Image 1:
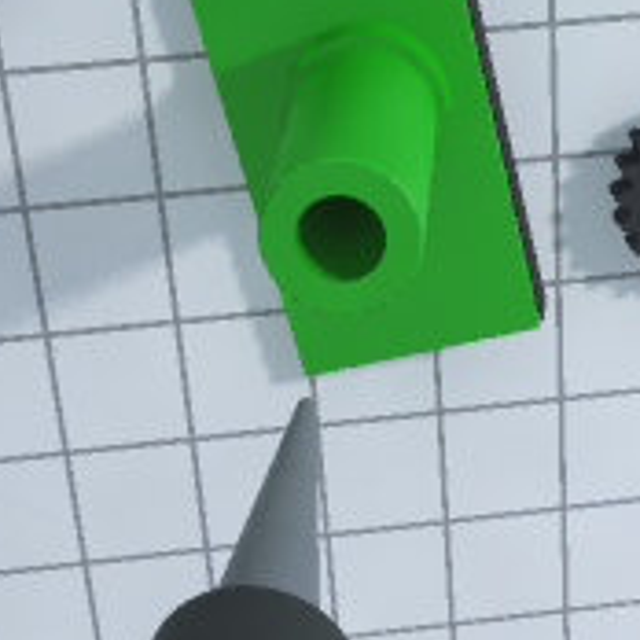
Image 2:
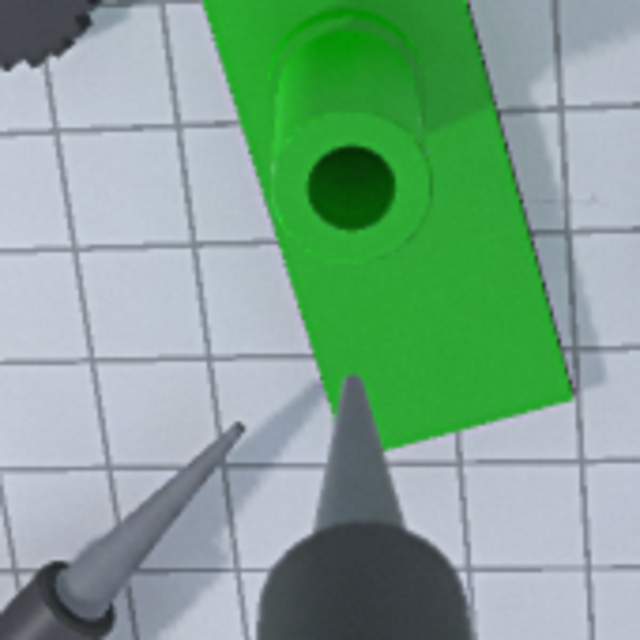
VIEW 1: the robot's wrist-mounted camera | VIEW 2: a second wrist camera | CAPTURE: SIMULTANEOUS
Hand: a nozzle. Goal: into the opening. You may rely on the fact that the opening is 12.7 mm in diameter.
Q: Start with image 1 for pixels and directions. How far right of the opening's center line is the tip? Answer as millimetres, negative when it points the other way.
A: 0.0

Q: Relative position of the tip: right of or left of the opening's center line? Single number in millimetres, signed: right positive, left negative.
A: 0.0

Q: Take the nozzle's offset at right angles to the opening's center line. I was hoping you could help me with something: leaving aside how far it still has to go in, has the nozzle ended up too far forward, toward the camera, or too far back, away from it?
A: forward

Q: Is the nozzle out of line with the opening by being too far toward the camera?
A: Yes
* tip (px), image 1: [307, 407]
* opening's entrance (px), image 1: [340, 239]
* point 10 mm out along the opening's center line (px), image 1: [334, 267]
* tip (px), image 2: [353, 384]
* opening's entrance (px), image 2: [351, 188]
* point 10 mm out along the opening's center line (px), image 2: [352, 209]
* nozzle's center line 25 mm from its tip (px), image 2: [357, 480]
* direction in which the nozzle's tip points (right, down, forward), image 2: [-0.03, -0.33, 0.94]
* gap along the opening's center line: 60.9 mm
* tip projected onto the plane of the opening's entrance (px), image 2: [345, 218]
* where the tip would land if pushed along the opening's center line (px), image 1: [347, 208]
